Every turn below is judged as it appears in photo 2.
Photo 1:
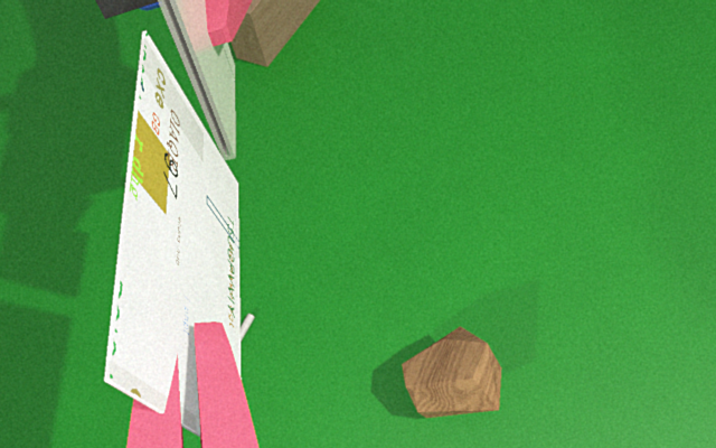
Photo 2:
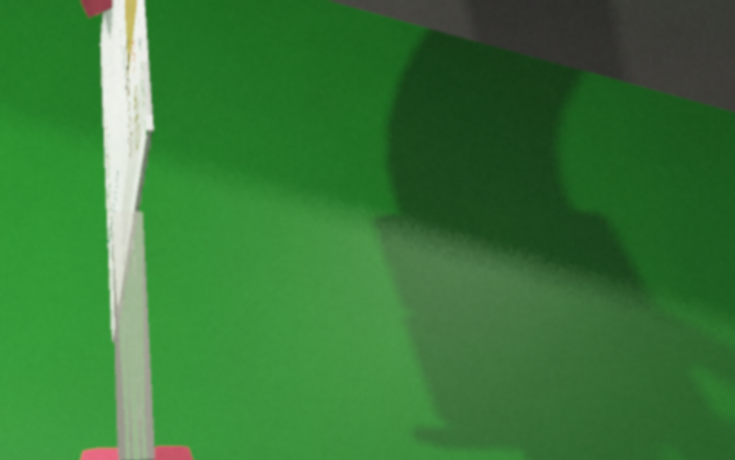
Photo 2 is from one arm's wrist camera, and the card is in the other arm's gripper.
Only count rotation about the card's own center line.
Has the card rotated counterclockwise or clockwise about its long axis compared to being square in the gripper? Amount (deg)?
clockwise, 26.4 degrees
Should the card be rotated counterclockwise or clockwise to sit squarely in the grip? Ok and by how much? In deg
counterclockwise, 26.4 degrees
